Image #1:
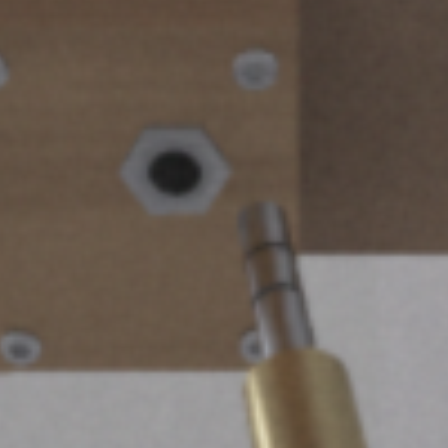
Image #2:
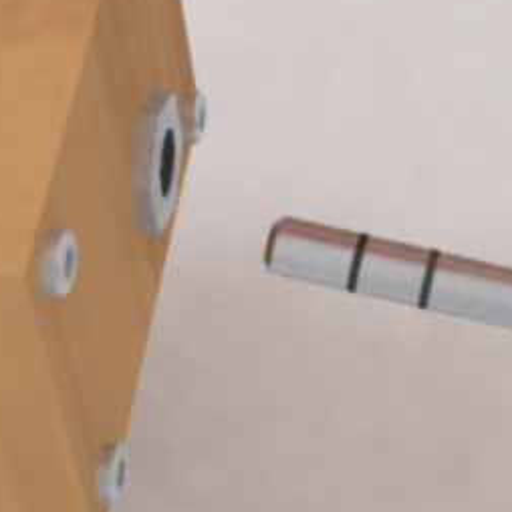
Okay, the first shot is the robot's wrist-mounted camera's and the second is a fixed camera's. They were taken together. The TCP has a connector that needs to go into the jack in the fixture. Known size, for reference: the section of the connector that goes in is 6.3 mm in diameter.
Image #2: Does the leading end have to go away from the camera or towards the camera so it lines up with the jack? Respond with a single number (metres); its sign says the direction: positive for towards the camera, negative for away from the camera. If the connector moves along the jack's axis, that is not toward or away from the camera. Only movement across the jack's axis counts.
0.0086

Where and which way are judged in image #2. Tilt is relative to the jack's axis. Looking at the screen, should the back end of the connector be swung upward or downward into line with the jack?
upward

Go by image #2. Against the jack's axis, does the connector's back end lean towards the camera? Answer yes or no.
No
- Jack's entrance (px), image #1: (175,173)
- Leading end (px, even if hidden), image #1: (260,216)
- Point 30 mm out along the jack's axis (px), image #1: (158,309)
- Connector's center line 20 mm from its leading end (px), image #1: (283,324)
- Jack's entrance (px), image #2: (166,162)
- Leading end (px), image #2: (269,242)
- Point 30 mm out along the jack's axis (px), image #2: (465,181)
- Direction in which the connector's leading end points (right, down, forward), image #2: [-0.97, -0.23, -0.01]
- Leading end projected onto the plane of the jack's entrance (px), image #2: (178,236)
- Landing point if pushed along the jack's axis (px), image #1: (261,177)
